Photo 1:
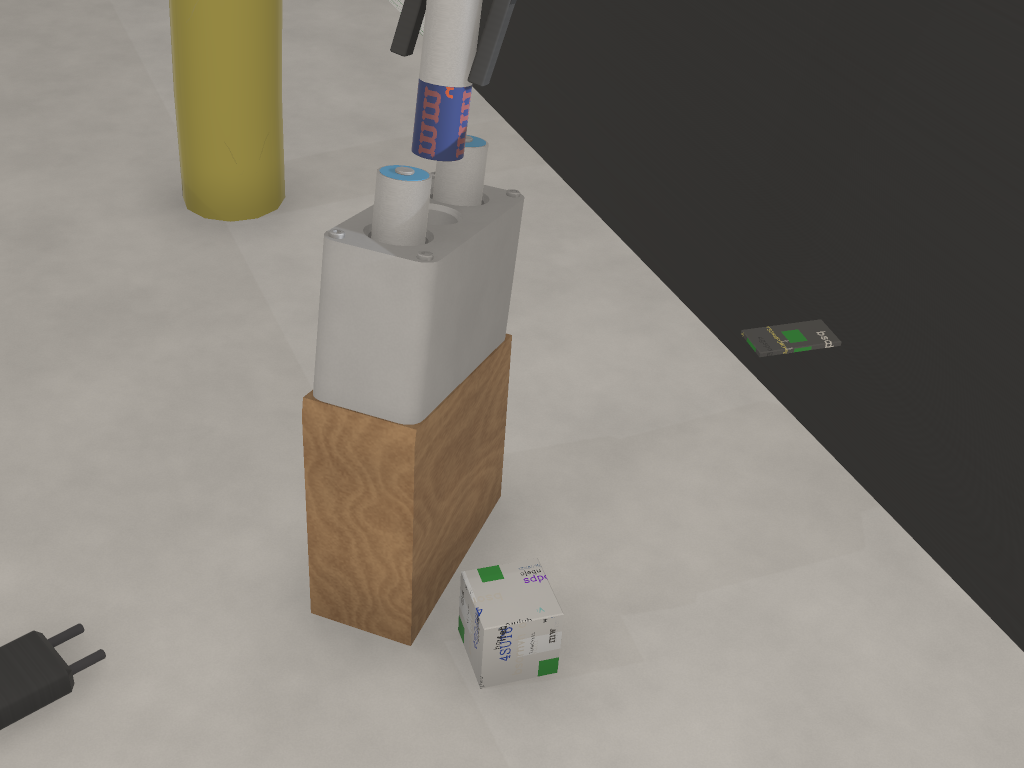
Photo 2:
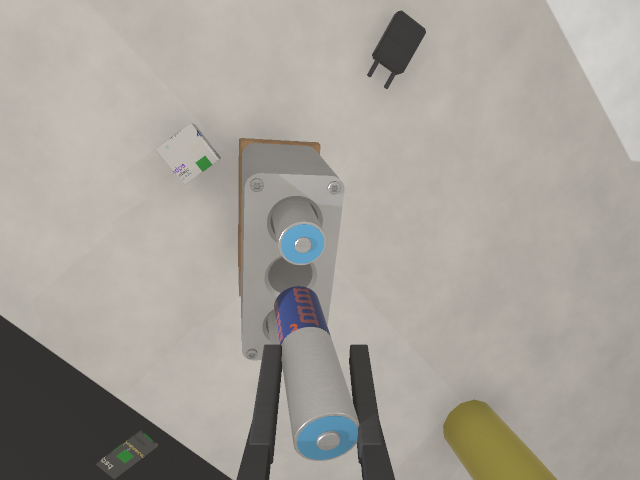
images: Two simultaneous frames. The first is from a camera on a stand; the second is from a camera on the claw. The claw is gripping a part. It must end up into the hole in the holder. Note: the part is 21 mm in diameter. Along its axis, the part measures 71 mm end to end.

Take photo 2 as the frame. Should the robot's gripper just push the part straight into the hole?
Yes. It's lined up and straight, so guide it straight in.
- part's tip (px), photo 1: (437, 154)
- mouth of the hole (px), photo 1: (429, 213)
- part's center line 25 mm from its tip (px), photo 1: (444, 92)
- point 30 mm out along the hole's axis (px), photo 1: (437, 141)
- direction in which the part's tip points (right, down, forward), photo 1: [-0.13, 0.90, 0.42]
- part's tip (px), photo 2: (296, 305)
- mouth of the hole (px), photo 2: (291, 277)
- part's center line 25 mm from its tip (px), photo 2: (305, 340)
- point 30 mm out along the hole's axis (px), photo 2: (299, 311)
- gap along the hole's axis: 25.1 mm
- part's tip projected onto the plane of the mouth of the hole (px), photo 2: (289, 277)
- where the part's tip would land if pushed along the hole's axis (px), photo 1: (431, 213)
